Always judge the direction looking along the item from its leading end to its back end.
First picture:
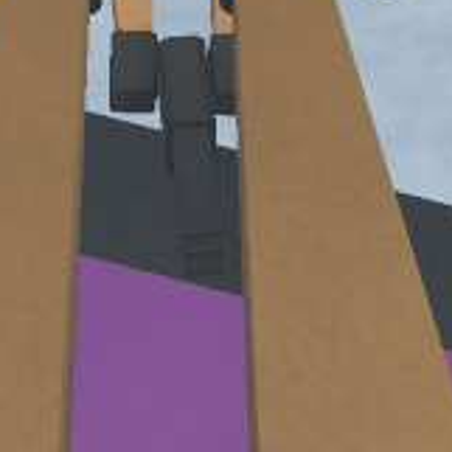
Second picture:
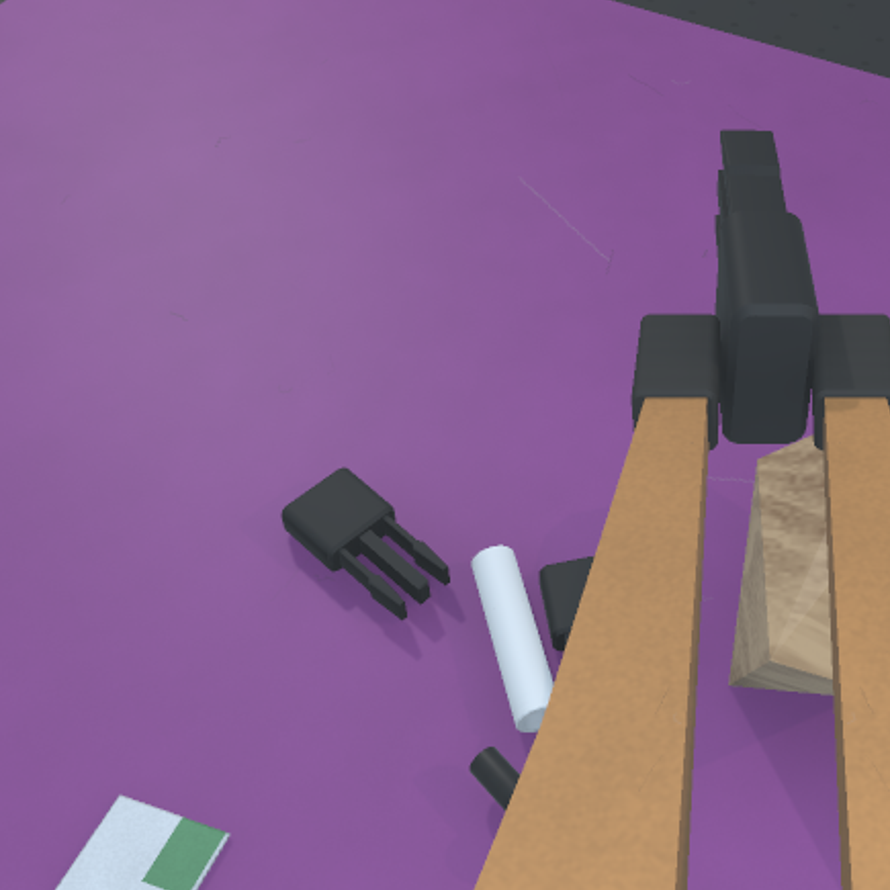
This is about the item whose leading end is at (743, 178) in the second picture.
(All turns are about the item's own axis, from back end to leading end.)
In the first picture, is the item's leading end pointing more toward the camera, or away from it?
Toward

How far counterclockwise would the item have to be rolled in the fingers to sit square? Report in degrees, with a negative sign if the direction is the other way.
-5

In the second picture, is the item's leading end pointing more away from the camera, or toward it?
Away
